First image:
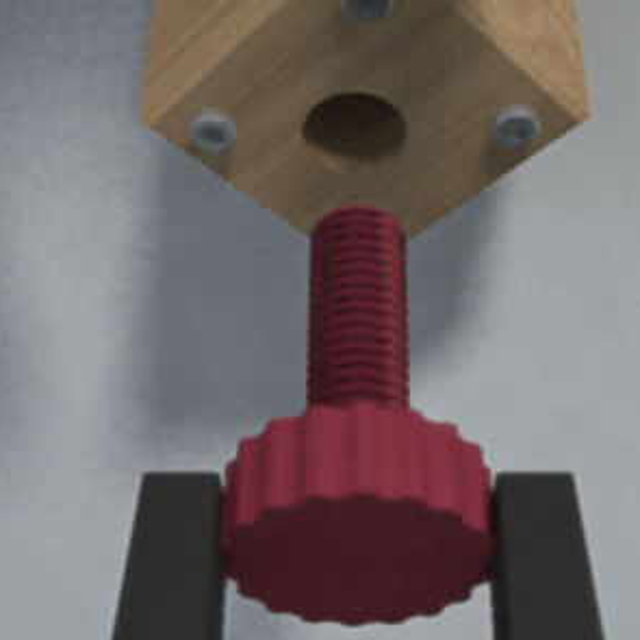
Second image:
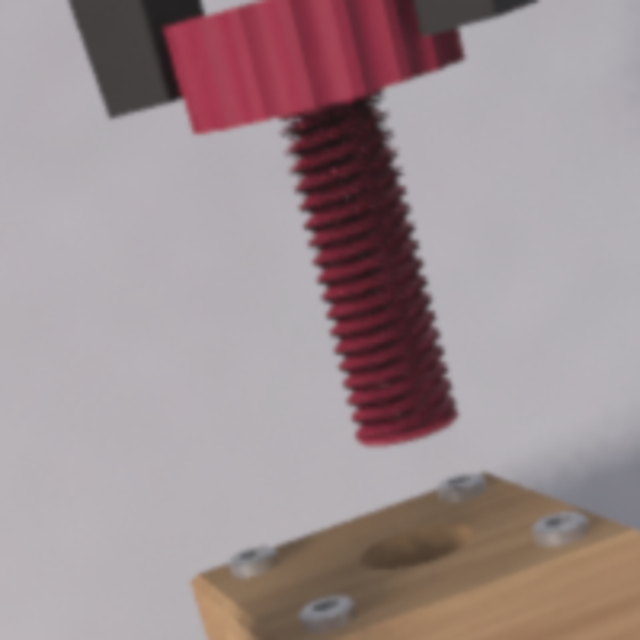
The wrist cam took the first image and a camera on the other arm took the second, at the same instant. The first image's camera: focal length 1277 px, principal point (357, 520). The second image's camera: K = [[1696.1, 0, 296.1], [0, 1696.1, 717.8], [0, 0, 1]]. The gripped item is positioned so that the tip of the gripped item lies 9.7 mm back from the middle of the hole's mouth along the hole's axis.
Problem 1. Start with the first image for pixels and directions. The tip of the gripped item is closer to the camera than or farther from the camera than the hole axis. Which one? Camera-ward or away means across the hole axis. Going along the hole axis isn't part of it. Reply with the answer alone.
Farther
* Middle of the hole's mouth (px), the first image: (354, 134)
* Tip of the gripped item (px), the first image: (357, 236)
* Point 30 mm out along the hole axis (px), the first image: (354, 365)
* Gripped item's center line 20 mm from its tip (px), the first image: (357, 393)
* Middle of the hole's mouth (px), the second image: (416, 546)
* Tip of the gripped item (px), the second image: (408, 429)
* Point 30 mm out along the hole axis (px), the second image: (336, 219)
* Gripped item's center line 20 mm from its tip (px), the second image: (355, 211)
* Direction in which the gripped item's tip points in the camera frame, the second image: [0.25, 0.89, 0.37]
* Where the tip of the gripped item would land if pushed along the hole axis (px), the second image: (431, 528)
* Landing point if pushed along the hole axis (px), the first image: (357, 169)
